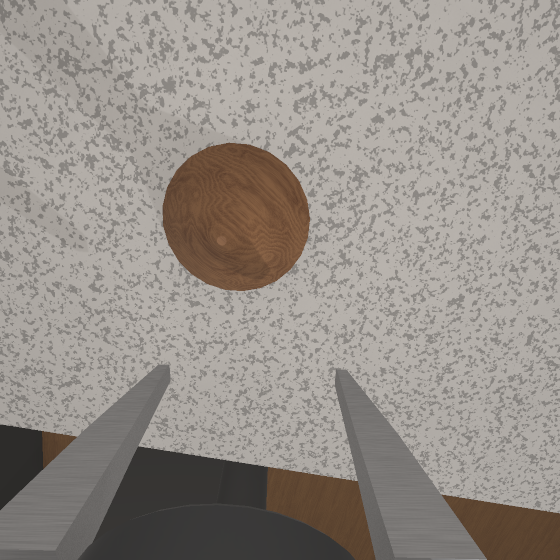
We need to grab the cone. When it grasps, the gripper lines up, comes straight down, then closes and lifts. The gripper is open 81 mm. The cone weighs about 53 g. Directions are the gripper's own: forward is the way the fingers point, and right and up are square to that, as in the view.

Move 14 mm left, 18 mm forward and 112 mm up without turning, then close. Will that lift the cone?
No.

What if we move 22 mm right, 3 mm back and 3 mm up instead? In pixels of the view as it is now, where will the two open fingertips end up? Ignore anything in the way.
[214, 370] and [382, 374]

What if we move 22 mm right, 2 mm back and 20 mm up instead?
[213, 338] and [387, 343]

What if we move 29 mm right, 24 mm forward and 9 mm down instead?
[236, 360] and [378, 364]

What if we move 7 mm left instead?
[156, 371] and [321, 375]

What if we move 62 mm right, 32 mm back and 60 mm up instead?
[310, 283] and [548, 290]

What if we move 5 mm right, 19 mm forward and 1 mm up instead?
[190, 348] and [339, 352]
